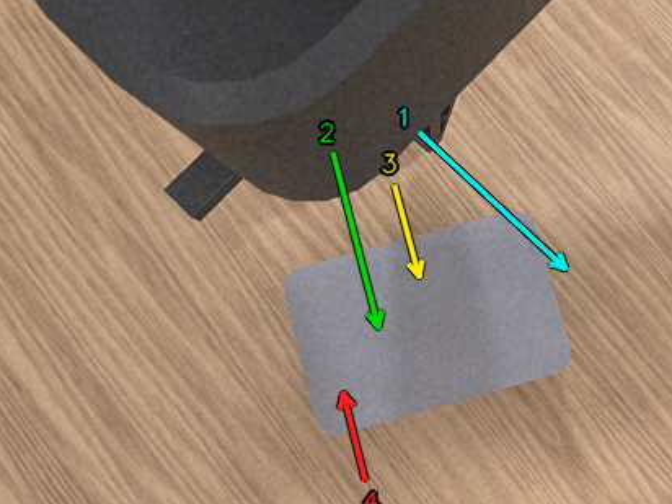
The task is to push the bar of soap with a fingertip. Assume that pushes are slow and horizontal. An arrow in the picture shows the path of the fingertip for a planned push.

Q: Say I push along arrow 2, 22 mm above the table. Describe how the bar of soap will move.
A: It slides, and turns counterclockwise by about 30° (seen from above).
